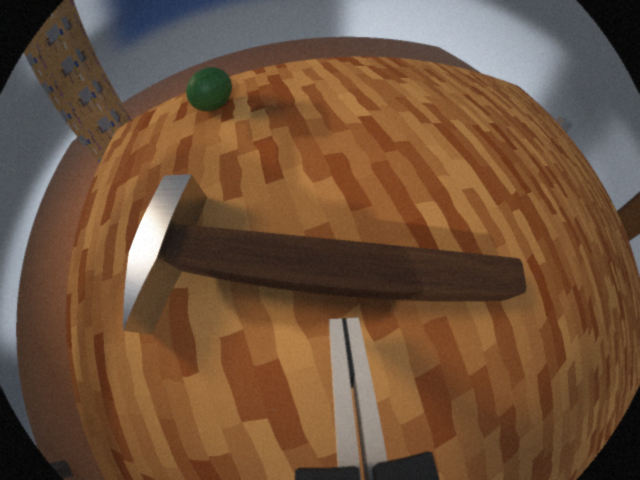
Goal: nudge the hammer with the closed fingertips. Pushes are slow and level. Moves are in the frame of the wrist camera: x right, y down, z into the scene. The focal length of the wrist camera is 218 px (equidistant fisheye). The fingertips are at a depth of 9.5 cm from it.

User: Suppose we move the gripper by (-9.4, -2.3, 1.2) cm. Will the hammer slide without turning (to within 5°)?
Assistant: Yes.

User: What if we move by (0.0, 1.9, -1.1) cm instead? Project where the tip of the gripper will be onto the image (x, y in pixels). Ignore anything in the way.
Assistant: (344, 372)

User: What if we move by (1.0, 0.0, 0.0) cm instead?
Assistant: (365, 324)

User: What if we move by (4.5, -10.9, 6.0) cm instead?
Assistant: (391, 150)

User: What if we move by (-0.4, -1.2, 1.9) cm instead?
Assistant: (331, 291)
